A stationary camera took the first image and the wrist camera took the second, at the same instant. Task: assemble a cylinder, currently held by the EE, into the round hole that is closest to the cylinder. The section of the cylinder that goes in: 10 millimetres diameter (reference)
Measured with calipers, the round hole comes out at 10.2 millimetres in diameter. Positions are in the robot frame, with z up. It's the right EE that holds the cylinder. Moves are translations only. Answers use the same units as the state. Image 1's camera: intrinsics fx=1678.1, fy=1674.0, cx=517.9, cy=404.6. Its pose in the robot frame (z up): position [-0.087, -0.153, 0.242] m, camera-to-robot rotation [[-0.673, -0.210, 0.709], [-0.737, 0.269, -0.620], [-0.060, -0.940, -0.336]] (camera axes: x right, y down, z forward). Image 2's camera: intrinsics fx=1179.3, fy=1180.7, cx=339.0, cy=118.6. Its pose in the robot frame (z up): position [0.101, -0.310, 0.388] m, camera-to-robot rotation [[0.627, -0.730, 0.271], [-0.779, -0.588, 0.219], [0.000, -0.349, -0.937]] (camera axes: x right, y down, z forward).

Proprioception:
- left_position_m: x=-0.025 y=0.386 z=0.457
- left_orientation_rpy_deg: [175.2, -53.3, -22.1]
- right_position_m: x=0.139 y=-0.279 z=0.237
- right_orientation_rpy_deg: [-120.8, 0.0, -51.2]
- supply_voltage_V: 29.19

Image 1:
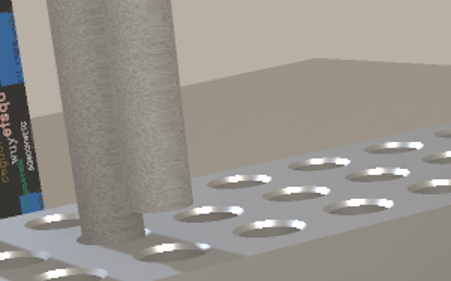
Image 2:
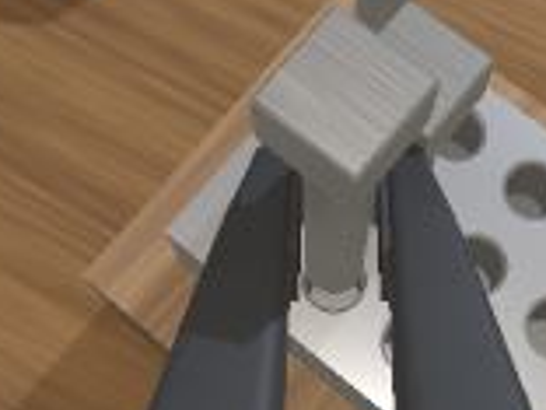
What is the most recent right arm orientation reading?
[-120.8, 0.0, -51.2]
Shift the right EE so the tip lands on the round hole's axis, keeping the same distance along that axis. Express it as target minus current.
x=-0.001 y=-0.001 z=0.000
